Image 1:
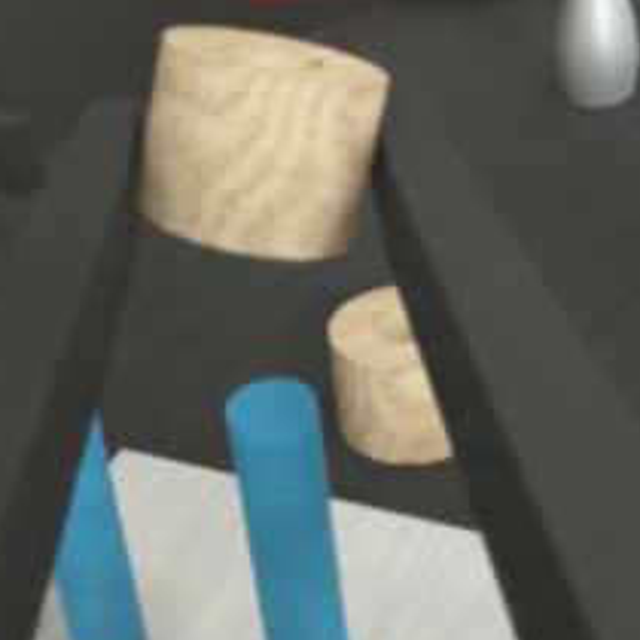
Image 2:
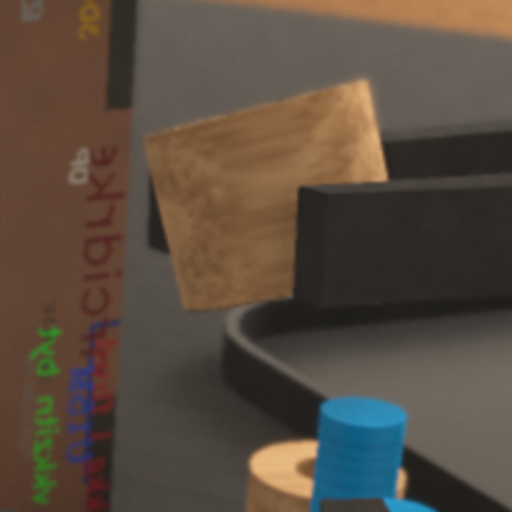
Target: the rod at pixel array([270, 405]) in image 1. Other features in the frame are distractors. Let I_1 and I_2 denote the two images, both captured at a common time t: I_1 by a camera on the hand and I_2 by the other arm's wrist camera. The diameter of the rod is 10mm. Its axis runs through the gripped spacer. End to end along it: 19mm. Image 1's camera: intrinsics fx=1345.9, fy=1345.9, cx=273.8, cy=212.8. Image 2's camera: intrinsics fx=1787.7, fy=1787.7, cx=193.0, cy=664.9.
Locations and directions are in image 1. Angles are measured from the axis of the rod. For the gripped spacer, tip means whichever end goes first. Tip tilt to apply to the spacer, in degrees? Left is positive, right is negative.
-19°

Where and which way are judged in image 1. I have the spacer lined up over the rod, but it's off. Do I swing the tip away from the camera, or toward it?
Away from the camera.

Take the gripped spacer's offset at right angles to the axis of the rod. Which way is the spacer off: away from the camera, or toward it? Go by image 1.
away
